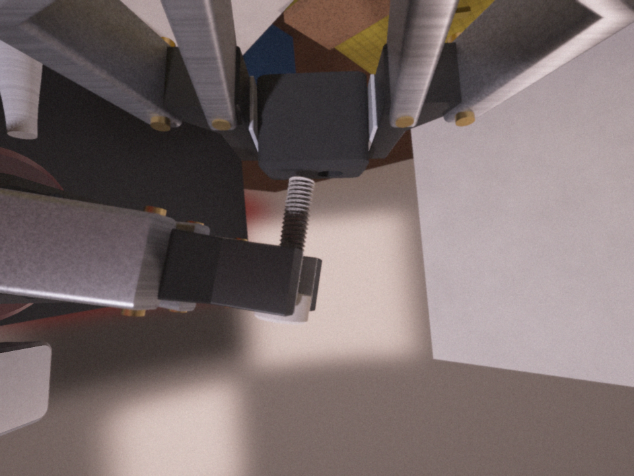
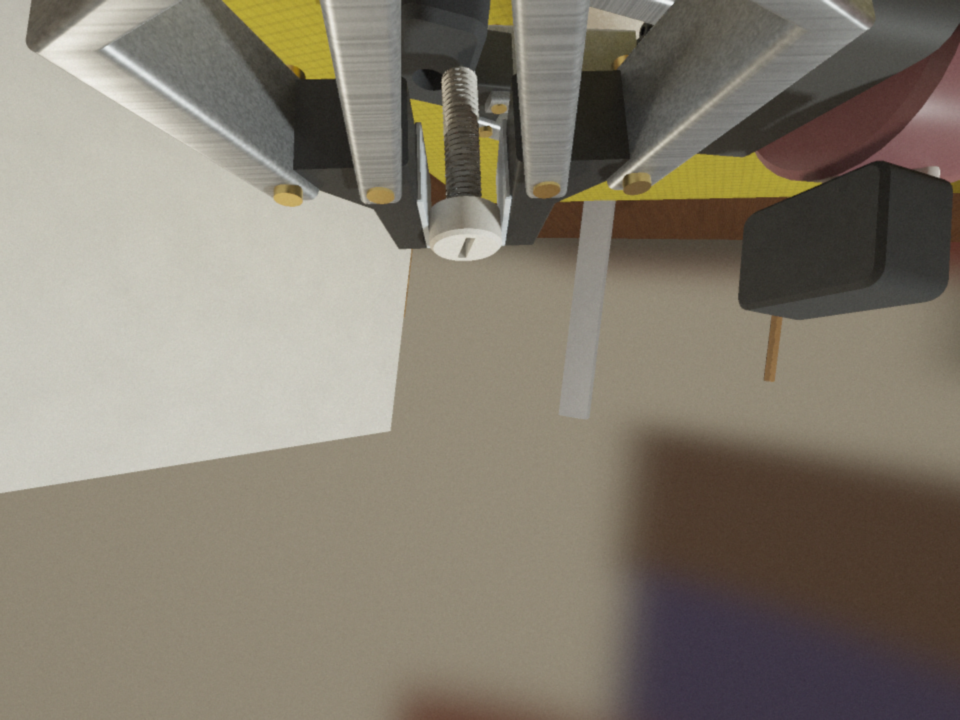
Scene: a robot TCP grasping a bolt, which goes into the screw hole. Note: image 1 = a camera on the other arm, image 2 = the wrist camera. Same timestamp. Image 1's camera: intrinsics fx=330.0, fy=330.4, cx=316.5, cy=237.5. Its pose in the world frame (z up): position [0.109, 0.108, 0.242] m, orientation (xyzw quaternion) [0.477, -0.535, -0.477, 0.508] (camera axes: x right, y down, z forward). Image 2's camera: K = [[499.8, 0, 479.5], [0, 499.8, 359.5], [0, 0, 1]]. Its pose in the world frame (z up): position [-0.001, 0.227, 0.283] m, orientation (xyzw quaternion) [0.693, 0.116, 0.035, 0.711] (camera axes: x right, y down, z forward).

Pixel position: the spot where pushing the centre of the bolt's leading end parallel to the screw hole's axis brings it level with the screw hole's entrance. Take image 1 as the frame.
(302, 170)
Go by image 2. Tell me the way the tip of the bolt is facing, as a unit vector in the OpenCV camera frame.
[-0.04, -0.98, 0.19]
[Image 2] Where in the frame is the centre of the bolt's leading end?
(459, 78)
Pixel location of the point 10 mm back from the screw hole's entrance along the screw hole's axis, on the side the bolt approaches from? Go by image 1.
(330, 205)
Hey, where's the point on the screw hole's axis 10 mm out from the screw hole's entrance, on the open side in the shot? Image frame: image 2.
(425, 120)
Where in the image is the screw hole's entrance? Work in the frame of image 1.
(329, 173)
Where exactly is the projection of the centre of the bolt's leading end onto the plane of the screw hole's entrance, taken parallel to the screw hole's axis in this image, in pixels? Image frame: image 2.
(460, 65)
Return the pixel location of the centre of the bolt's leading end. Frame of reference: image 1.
(302, 180)
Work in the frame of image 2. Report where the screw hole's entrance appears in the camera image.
(429, 80)
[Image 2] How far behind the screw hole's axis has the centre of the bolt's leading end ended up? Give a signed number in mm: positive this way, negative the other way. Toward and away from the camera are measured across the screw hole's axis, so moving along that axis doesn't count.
-7.6
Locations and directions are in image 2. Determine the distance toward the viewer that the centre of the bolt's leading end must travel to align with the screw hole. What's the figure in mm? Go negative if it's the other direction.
-7.6
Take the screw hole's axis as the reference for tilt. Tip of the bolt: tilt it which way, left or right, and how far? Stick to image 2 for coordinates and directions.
7° to the right
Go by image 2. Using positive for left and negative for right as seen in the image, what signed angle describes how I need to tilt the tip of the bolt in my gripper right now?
-7°
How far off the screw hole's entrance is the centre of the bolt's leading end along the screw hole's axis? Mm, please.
3.1 mm
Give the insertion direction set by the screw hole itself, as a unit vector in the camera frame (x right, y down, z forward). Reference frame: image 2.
[0.10, -0.99, 0.05]
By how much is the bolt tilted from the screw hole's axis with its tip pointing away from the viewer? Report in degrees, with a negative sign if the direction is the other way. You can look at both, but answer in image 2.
+9
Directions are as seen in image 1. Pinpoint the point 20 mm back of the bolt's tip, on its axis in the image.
(291, 247)
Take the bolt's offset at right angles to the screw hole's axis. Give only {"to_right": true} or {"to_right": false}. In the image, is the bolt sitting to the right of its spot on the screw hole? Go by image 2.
{"to_right": true}
